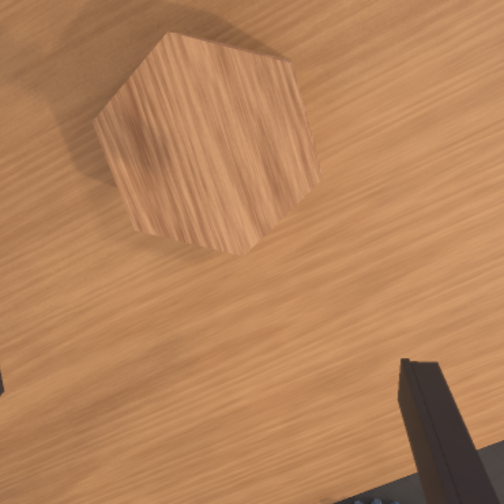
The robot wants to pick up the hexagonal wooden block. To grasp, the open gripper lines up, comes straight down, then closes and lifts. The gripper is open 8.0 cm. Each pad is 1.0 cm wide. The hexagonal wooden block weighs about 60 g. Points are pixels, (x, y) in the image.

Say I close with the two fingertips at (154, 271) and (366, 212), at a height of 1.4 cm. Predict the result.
A finger catches its edge, and pushes it aside.
